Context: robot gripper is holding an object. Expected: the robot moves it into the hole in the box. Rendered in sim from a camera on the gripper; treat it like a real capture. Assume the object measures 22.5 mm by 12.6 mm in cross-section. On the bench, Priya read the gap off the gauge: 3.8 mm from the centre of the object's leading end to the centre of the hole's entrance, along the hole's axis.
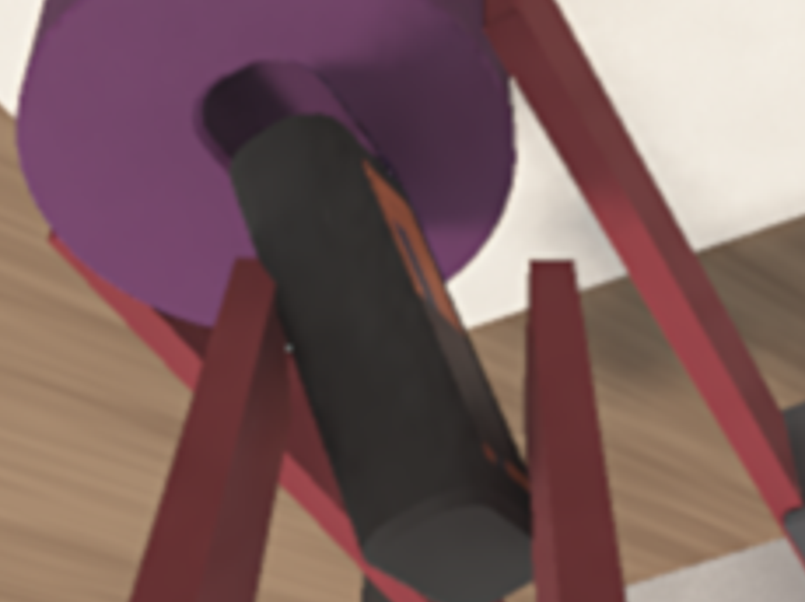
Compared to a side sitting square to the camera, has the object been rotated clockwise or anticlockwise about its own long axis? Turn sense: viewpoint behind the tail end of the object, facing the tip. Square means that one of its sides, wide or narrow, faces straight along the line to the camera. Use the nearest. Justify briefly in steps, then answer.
Across its tip, its midline runs from (277, 209) to (361, 154)
Square to the camera, that would run from (271, 201) to (367, 163)
So it's rolled about 17° anticlockwise
=> Anticlockwise
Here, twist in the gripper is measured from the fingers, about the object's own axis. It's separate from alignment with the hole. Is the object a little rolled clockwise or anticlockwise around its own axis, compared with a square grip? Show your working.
Across its tip, its midline runs from (277, 209) to (361, 154)
Square in the fingers, that would run from (269, 195) to (368, 169)
So it's rolled about 27° anticlockwise
=> Anticlockwise
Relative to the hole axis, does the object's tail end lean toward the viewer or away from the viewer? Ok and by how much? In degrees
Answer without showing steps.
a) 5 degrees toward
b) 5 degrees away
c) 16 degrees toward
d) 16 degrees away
b
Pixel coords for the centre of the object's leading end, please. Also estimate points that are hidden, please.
(319, 182)
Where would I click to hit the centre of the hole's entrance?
(300, 158)
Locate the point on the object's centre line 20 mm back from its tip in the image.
(378, 332)
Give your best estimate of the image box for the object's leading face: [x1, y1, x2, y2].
[239, 115, 392, 242]
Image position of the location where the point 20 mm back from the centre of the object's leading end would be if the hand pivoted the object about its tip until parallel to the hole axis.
(313, 325)
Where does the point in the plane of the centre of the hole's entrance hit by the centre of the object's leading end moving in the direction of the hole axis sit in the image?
(320, 157)
